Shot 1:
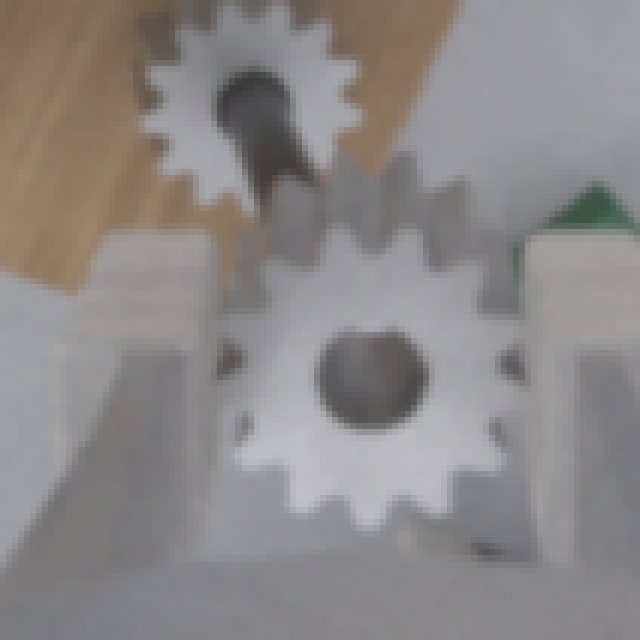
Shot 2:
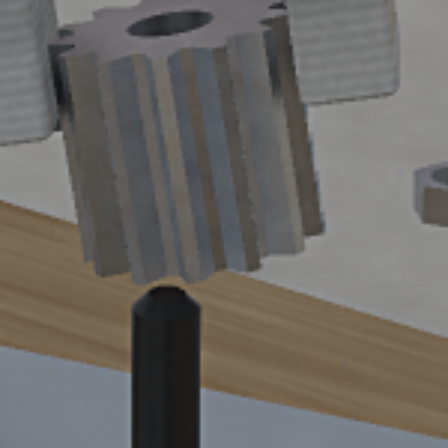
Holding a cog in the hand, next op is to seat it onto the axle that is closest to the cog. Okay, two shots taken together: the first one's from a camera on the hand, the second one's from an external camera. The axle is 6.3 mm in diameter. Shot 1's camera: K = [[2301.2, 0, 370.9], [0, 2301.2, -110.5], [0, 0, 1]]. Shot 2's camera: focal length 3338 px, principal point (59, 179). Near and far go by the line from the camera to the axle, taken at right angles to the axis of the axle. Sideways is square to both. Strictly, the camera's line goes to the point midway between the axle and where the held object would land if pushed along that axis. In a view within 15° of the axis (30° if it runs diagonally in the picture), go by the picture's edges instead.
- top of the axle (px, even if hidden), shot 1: (319, 272)
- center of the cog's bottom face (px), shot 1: (371, 283)
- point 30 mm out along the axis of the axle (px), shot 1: (383, 432)
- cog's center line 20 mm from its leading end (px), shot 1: (371, 376)
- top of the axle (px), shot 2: (166, 292)
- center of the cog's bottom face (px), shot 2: (205, 240)
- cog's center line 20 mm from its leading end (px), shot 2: (170, 28)
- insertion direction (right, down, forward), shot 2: [0.00, 0.93, 0.36]
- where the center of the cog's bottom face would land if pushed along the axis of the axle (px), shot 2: (204, 290)
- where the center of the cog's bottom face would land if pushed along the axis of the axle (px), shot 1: (361, 261)

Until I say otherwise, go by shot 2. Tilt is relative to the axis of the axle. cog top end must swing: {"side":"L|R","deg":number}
{"side":"R","deg":9}

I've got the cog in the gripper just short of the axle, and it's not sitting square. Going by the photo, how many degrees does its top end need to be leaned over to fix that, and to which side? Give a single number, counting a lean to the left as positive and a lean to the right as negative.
-9°

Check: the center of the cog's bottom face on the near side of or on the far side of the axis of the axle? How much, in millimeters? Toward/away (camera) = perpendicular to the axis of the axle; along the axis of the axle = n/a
far side, 0.6 mm

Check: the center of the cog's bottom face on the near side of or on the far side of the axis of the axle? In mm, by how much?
far side, 0.6 mm

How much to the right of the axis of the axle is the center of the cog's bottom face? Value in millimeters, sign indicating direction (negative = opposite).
+3.4

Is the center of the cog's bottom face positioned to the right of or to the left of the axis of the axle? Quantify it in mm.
right, 3.4 mm

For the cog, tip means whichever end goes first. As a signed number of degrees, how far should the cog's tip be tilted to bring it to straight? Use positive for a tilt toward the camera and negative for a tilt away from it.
-3°

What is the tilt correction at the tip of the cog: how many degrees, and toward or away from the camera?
3° away from the camera

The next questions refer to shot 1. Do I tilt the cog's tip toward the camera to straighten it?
Yes.
